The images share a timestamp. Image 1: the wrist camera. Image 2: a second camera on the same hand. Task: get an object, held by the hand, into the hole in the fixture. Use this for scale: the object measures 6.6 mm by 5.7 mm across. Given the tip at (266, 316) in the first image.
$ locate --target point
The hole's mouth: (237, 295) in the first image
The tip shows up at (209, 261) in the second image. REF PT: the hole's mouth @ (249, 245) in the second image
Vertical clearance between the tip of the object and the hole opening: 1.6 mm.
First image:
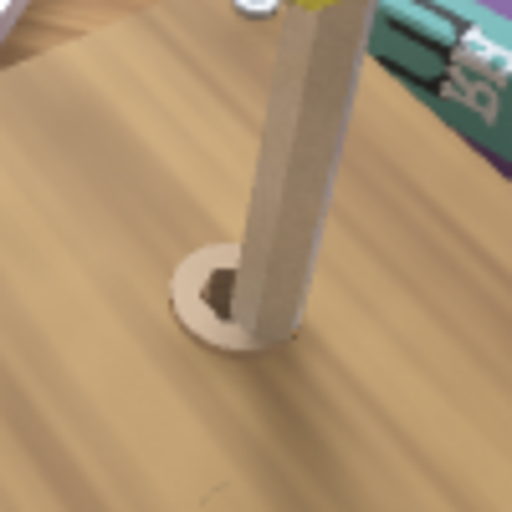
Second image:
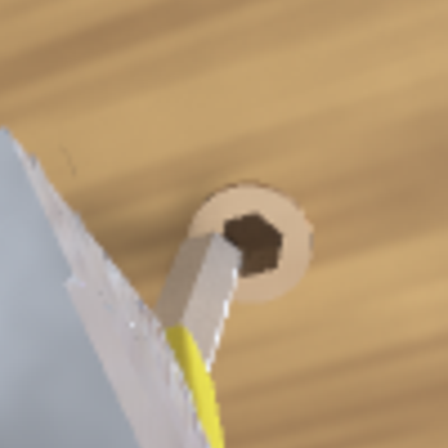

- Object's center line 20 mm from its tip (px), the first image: (296, 172)
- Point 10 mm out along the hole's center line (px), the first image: (249, 228)
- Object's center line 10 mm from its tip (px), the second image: (196, 297)
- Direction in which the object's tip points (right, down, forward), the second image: [0.24, -0.31, 0.92]
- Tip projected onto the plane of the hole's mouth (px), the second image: (211, 256)
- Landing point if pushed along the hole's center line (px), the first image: (263, 326)

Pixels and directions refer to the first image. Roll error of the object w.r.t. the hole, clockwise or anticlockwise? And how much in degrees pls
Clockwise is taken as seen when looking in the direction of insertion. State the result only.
0.0 deg

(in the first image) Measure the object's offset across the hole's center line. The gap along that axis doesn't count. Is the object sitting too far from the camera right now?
No

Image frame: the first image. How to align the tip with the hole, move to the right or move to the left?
Left

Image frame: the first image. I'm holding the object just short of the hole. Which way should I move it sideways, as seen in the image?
Left.
